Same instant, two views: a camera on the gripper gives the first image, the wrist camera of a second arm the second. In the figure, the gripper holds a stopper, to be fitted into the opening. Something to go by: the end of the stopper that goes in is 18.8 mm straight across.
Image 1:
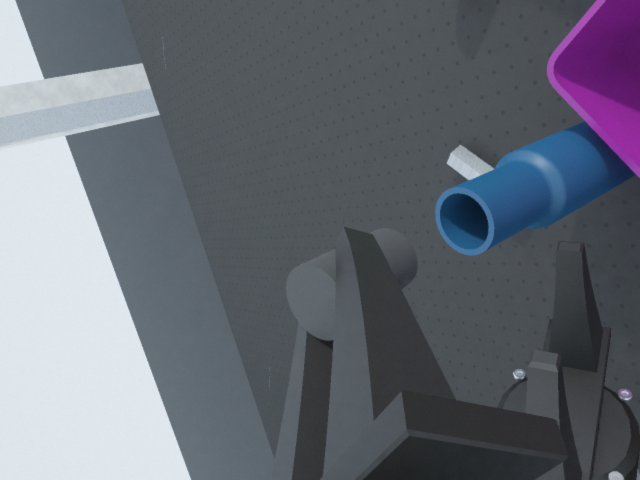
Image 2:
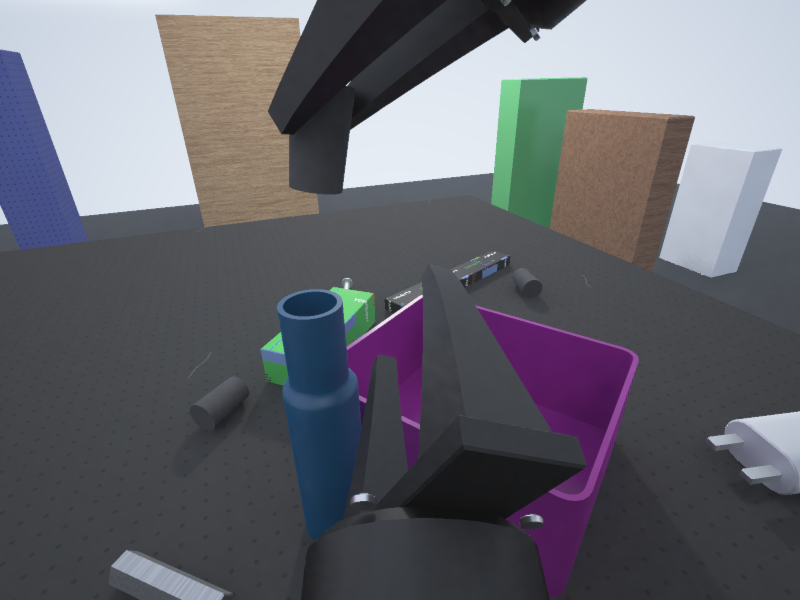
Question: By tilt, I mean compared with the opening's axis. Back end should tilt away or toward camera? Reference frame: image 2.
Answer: toward
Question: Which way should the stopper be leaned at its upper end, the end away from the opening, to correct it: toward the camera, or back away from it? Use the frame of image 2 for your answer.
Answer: Toward the camera
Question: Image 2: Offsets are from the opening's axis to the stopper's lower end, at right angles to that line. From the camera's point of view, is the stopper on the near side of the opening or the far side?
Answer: The far side.
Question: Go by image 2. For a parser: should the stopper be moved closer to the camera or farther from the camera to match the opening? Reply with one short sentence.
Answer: It should be moved closer to the camera.
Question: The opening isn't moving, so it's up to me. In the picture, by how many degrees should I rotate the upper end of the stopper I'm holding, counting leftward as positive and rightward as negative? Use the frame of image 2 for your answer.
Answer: 10°
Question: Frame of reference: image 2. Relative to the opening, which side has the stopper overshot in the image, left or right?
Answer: Right
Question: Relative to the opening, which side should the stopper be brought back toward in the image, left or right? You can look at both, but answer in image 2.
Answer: Left
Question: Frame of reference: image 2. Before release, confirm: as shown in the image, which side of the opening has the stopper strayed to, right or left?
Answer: Right
